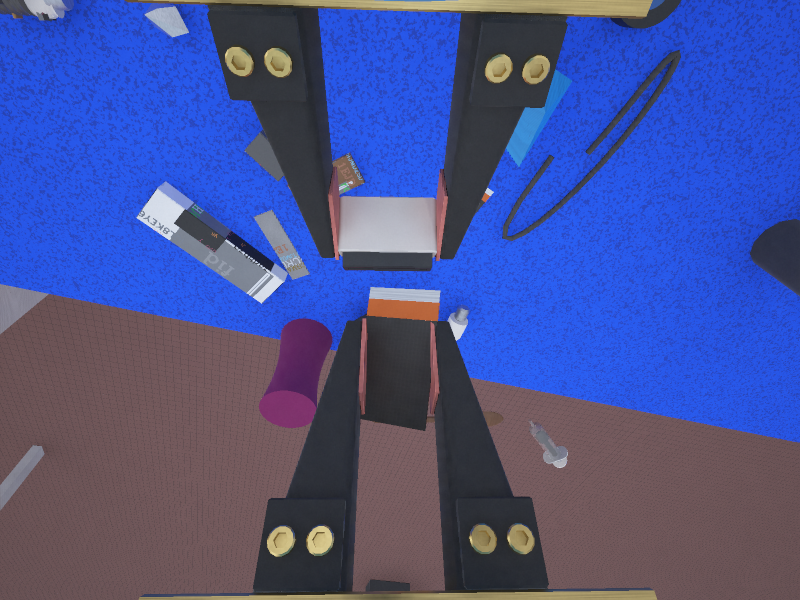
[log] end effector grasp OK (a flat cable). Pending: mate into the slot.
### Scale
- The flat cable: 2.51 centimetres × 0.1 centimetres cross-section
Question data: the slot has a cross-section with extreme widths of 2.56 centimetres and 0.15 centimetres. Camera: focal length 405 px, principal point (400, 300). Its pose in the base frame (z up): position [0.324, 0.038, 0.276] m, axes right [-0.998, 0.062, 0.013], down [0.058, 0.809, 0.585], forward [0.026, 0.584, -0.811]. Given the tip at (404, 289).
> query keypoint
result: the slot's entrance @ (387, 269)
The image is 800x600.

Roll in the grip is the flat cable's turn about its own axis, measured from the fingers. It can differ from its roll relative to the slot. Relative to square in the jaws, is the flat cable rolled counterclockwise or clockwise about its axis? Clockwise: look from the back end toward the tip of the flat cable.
counterclockwise
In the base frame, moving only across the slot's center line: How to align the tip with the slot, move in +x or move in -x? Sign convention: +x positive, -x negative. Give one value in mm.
6
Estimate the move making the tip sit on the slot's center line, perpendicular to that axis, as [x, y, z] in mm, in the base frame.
[5.8, -1.5, 1.0]
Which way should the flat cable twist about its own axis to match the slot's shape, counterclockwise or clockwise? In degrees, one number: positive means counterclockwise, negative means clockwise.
-23
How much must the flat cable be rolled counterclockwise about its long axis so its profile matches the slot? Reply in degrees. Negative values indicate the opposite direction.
-23
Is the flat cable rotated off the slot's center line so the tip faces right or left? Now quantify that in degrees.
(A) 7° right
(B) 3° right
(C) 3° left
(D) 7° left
A
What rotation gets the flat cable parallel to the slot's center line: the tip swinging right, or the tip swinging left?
left
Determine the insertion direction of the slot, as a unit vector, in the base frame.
[-0.06, -0.70, -0.71]
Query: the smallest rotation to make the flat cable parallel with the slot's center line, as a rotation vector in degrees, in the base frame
[0, -5, 5]
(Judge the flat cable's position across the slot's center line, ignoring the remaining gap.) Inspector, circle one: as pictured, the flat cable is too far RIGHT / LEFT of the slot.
Right
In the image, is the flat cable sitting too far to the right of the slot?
Yes
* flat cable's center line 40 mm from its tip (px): (389, 411)
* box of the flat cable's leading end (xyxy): [370, 287, 441, 291]
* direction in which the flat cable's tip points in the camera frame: [0.13, -0.98, 0.16]
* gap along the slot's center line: 6 mm
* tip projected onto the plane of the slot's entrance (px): (404, 270)
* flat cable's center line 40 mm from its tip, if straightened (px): (404, 412)
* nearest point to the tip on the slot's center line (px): (387, 288)
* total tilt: 7°
